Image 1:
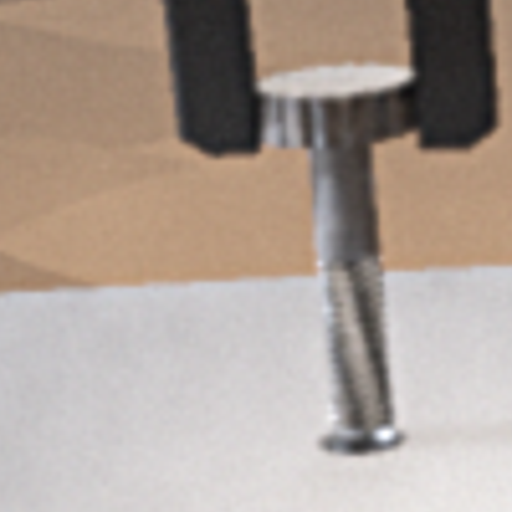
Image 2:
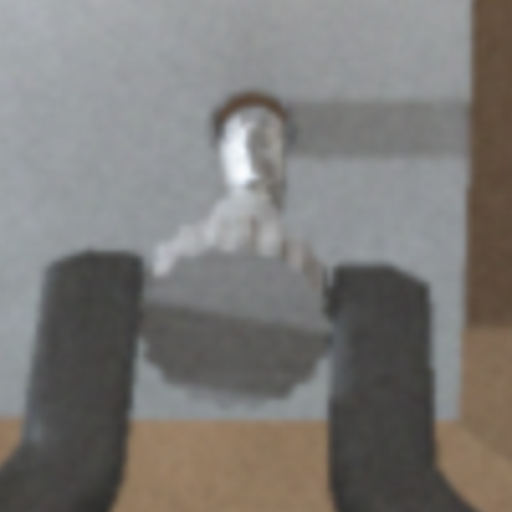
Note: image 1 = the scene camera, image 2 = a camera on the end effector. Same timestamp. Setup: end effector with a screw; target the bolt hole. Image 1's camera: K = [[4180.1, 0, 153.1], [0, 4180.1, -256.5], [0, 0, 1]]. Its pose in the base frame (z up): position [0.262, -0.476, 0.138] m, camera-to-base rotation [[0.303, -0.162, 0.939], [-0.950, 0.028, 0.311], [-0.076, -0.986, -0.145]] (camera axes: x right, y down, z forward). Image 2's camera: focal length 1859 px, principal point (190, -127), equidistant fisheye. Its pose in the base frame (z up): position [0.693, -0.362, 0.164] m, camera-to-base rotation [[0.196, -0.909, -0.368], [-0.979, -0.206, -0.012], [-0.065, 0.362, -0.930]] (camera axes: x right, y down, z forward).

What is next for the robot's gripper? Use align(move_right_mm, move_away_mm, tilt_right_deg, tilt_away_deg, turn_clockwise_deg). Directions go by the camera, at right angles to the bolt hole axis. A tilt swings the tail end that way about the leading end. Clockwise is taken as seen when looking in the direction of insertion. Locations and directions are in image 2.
align(-0.3, 0.1, 1, 3, 0)

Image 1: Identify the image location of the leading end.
(363, 427)

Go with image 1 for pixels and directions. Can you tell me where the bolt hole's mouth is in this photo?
(361, 440)

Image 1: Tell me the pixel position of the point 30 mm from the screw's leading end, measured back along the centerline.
(336, 100)

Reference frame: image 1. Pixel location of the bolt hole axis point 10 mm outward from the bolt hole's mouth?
(353, 333)

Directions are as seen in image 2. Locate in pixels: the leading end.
(255, 136)

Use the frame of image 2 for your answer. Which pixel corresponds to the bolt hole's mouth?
(252, 129)

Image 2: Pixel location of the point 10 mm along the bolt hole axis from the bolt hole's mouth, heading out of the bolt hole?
(248, 187)

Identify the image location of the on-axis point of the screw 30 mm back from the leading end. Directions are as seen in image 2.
(235, 316)

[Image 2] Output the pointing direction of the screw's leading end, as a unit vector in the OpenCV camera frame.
[0.08, -0.32, 0.94]

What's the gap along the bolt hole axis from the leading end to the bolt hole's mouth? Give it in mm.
1.2 mm

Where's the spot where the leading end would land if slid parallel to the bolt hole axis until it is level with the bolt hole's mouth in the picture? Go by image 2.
(255, 129)

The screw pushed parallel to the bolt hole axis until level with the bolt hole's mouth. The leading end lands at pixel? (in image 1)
(364, 440)
